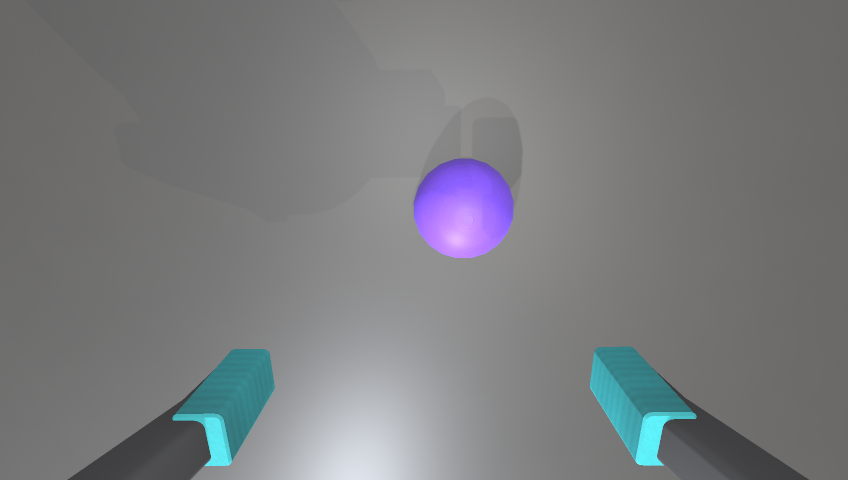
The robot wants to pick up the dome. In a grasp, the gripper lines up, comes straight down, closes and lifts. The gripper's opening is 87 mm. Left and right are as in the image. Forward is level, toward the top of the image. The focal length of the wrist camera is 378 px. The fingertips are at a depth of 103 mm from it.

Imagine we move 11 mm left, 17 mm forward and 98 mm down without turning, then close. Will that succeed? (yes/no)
no
